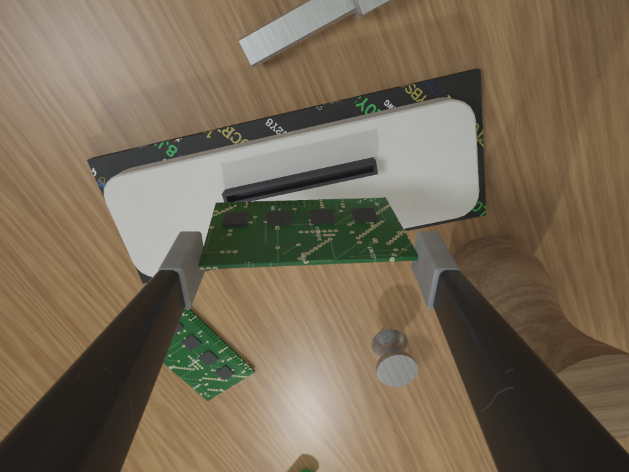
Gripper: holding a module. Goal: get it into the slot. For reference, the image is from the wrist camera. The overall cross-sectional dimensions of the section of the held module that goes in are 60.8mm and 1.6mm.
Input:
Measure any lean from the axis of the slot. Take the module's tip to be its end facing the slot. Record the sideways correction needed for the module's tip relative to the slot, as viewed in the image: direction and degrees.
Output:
Right, 5°
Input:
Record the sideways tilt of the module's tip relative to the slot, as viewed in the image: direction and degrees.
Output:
Left, 5°
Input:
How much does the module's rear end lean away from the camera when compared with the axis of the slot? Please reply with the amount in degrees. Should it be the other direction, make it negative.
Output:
7
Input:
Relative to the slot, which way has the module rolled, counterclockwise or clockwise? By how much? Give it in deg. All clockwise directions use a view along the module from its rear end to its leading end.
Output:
12° clockwise
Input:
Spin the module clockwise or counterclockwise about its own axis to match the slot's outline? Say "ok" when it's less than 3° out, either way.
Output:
counterclockwise
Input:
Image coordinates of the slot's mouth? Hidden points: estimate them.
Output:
(299, 184)
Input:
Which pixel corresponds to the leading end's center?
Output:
(302, 201)
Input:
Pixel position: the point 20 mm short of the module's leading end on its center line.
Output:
(306, 229)
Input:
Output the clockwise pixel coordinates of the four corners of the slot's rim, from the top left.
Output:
(225, 196), (373, 165), (374, 171), (227, 202)
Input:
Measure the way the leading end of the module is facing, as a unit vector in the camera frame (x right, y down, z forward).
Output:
[-0.08, -0.52, 0.85]
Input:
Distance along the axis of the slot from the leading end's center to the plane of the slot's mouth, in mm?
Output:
22.8 mm
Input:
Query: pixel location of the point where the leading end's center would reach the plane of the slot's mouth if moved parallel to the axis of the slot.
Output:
(302, 183)
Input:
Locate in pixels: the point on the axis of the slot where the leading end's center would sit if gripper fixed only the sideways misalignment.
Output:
(297, 202)
